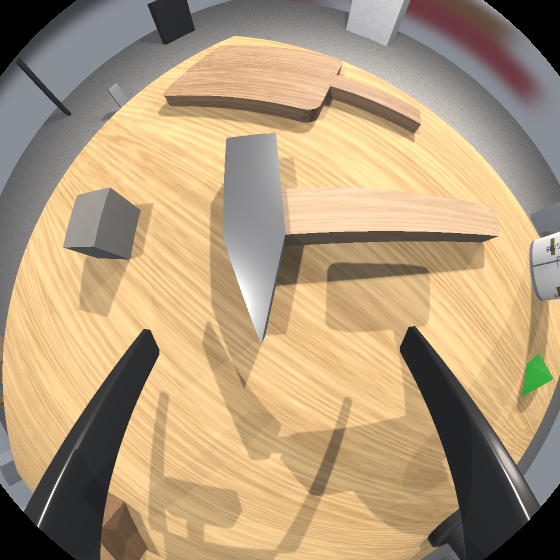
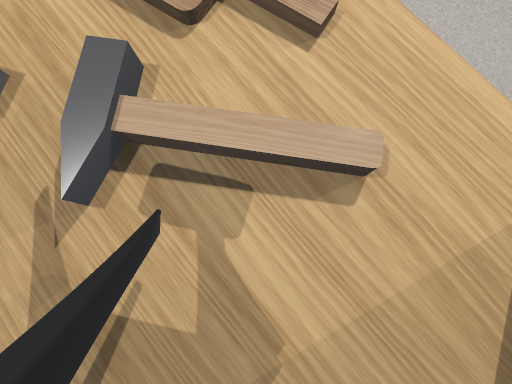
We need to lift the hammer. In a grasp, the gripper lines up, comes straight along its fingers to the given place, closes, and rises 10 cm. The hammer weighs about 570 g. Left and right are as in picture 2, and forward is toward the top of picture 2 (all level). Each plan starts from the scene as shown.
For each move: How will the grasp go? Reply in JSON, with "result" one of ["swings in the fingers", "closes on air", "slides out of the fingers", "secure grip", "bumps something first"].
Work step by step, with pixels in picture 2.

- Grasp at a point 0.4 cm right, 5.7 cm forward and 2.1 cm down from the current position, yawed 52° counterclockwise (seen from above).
Open fingertips: [33, 170] and [167, 74]
Their height above the table: 1.4 cm
Way in: clear.
The fingers overlap it by 2.2 cm from their tips.
They meet a corner or a slope.
That's too steep for friction to hold.
Answer: {"result": "slides out of the fingers"}

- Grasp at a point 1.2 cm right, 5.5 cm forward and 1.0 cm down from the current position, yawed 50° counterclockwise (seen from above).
Open fingertips: [30, 166] and [175, 69]
Their height above the table: 2.5 cm
Way in: clear.
The fingers overlap it by 0.9 cm from their tips.
They meet a corner or a slope.
That's too steep for friction to hold.
Answer: {"result": "slides out of the fingers"}
